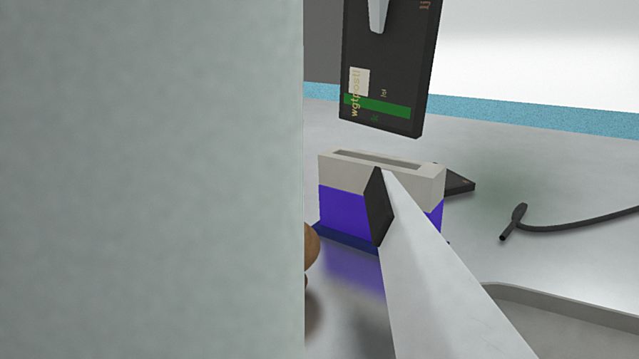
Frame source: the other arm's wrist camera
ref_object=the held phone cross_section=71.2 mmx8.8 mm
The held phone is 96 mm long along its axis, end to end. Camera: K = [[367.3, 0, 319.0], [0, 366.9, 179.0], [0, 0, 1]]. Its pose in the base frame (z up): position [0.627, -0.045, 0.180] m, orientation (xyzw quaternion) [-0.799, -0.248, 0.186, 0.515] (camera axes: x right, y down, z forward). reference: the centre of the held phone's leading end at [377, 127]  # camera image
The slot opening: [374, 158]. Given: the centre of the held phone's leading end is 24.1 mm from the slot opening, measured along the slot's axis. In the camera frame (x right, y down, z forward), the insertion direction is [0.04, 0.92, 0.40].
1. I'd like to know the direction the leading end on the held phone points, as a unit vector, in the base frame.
[-0.09, 0.03, -1.00]
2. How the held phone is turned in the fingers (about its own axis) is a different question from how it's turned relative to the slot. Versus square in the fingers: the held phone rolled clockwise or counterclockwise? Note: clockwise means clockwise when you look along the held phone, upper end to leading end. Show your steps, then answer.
Across its leading end, its midline runs from [342, 117] to [418, 138]
Square in the fingers, that would run from [353, 114] to [407, 142]
So it's rolled about 21° counterclockwise
=> counterclockwise
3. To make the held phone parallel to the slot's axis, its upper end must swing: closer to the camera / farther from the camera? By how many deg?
4 deg farther
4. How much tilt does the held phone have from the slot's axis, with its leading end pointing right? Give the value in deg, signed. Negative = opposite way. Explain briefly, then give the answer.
Leading end at [377, 127]
50 mm back along its center line: [384, 62]
If it were straight, that would be at [379, 61]
The difference has a component of 4.7 px right
At about 1.38 px/mm, that's 4.7 / 1.38 = 3.4 mm
Its upper end leans asin(3.4 / 50) = 4° that way, so its leading end points left
=> -4
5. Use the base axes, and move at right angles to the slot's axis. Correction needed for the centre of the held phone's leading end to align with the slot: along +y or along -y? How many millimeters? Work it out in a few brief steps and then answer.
Move right ≈ -1.8 mm, along [0.89, 0.46, 0.00]
Move farther from the camera ≈ -6.3 mm, along [-0.46, 0.89, 0.00]
y: -1.8 × 0.46 + -6.3 × 0.89 = -6.4 mm
=> 6.4 mm -y
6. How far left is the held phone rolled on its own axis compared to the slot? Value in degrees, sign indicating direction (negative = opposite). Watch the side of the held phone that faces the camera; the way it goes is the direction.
4
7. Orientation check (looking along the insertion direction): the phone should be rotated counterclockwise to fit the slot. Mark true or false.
True
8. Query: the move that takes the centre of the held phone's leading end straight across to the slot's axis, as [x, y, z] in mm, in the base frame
[1.3, -6.4, 0.0]
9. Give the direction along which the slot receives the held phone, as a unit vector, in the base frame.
[0.00, 0.00, -1.00]
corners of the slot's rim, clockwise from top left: [332, 152], [340, 148], [422, 164], [416, 169]
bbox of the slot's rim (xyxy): [332, 148, 422, 169]
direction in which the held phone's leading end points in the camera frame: [-0.02, 0.88, 0.47]
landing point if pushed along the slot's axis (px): [377, 155]
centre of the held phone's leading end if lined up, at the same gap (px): [375, 129]
